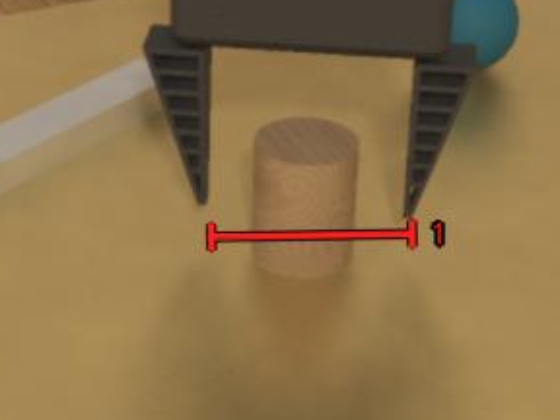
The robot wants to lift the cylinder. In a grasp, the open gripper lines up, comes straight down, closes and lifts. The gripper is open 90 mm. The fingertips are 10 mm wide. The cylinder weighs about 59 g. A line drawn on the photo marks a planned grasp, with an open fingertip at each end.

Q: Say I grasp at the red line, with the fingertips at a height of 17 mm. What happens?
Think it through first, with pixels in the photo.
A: Open fingertips: (211, 237) and (412, 233)
Way in: clear.
The fingers overlap it by 40 mm from their tips.
Width at the pads: 44 mm
Once gripped, the pads press on it about 15° from head-on.
Weight: about 59 g
Center of mass: (304, 197), 15 mm horizontally from the middle of where it's gripped
The pads can hold that.
Answer: It's held firmly, and lifts cleanly.
